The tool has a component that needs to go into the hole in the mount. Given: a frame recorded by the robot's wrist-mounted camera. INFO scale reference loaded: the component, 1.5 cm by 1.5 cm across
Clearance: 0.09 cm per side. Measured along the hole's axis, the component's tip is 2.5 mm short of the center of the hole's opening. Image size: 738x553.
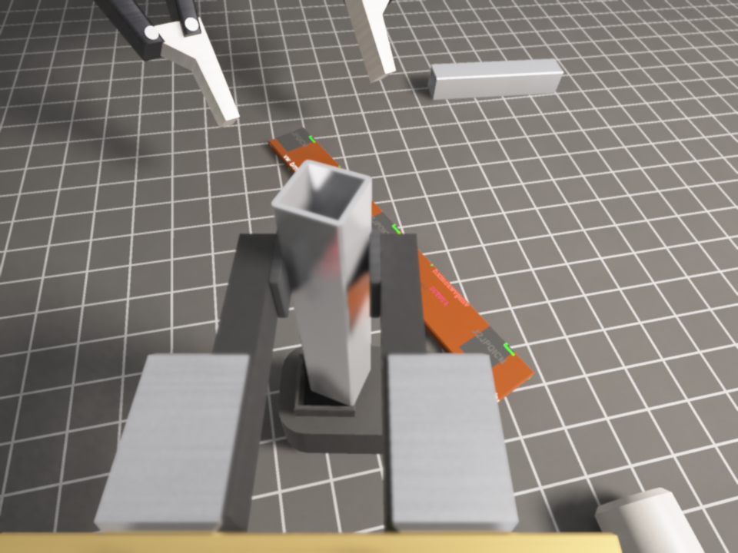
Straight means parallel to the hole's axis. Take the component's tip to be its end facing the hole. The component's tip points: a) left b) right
b

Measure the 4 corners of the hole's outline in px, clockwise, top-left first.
(302, 356), (352, 357), (351, 406), (297, 405)

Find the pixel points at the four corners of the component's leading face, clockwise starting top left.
(329, 351), (371, 366), (352, 407), (309, 389)

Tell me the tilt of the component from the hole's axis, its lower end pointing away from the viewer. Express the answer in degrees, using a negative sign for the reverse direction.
-4

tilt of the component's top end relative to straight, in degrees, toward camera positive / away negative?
-4°

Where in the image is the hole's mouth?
(326, 380)

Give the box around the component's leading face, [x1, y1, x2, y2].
[309, 351, 371, 407]

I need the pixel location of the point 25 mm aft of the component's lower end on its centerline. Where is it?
(336, 336)

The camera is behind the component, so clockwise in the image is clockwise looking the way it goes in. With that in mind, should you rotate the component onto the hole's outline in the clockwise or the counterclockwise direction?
Rotate it in the counterclockwise direction.

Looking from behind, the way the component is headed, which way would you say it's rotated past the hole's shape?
Clockwise.

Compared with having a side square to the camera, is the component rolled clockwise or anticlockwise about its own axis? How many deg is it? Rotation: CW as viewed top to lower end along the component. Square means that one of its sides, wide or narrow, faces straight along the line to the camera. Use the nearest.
clockwise, 30°

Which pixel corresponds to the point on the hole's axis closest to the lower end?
(325, 377)

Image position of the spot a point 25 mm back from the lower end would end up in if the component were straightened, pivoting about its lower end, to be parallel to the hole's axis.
(341, 342)

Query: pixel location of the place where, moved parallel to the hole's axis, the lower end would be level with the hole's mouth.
(340, 381)

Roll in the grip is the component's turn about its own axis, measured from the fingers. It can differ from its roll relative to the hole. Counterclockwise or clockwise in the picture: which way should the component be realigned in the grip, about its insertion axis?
counterclockwise

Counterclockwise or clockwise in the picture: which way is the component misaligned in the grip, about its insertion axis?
clockwise

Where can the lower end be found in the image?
(340, 378)

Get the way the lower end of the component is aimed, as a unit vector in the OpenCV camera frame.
[0.00, 0.63, 0.78]

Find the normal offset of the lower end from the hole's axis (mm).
4.8 mm
